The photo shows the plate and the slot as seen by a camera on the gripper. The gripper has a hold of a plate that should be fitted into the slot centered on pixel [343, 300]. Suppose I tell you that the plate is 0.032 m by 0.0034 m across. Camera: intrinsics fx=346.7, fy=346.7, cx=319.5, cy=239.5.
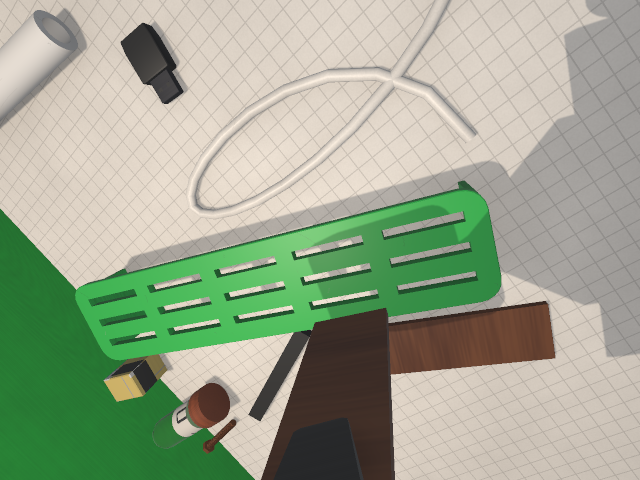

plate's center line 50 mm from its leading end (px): [337, 404]
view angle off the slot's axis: 29°

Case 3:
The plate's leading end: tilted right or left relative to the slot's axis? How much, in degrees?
left, 3°

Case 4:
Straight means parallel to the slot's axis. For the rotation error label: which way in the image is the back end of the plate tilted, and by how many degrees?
Right, 3°
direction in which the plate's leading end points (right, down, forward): [0.16, -0.29, 0.94]

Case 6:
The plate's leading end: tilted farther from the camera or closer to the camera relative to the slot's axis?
farther

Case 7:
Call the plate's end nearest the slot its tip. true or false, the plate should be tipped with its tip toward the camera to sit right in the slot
true
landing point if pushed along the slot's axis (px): [353, 307]

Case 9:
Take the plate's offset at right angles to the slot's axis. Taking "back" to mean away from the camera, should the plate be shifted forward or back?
forward

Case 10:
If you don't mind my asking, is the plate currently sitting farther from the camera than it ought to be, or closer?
farther
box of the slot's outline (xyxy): [308, 289, 379, 310]
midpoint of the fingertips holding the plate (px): [327, 440]
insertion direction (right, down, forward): [0.21, -0.31, 0.93]
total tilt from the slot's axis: 3°
